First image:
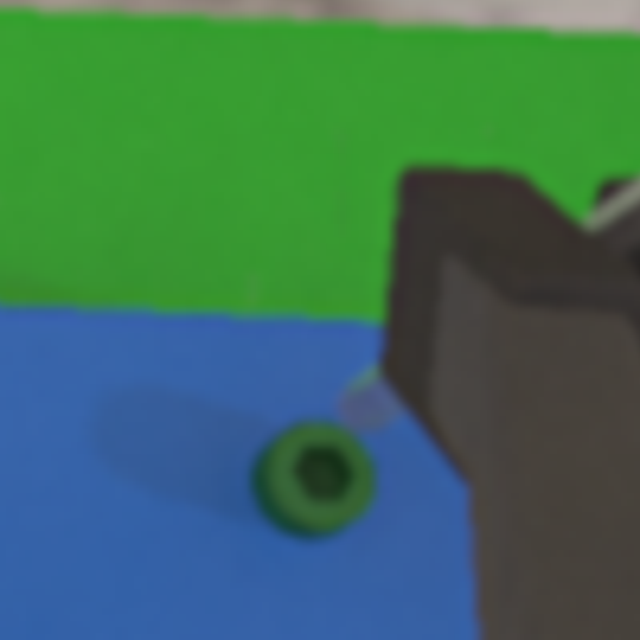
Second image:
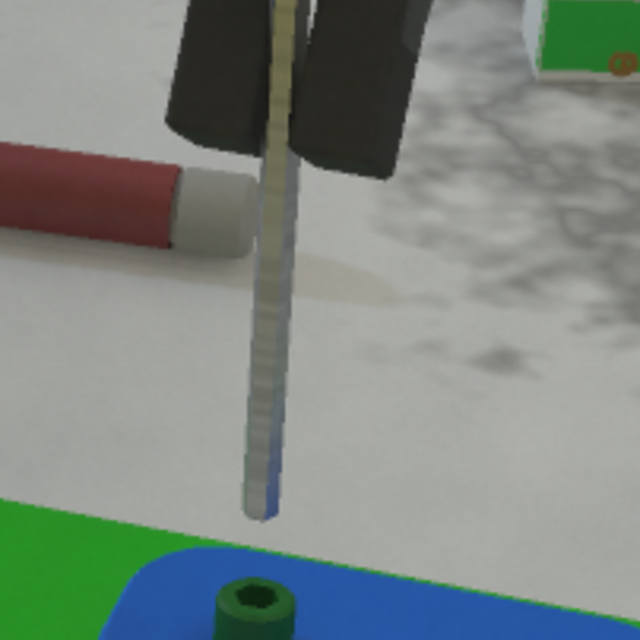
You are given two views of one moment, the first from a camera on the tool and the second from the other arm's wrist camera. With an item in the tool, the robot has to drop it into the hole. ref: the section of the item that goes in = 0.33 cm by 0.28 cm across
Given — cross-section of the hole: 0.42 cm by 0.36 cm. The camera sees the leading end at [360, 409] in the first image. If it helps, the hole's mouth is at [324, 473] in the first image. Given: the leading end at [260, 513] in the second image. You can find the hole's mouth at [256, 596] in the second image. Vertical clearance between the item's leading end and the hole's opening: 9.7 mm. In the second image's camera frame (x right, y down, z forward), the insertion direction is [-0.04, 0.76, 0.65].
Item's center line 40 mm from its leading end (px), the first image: [597, 252]
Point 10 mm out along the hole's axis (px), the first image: [365, 443]
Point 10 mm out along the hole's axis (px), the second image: [265, 497]
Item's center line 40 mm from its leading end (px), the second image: [285, 72]
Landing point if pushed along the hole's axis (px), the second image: [251, 608]
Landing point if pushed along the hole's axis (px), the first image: [320, 439]
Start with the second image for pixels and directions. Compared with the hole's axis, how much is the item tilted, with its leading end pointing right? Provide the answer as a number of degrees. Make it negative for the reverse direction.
2
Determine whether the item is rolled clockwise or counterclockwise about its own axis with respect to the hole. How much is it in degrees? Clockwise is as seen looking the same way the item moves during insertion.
Unclear from this view: probably between 26° clockwise and 2° counterclockwise. I'd look again from closer, or from another side.
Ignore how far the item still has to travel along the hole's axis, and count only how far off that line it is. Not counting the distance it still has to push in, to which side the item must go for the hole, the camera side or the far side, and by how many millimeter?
To the far side, 2.1 mm.
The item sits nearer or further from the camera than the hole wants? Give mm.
Nearer, 2.1 mm.
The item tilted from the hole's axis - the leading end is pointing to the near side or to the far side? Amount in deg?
0°
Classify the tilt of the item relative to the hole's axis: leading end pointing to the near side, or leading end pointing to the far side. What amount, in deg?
0°
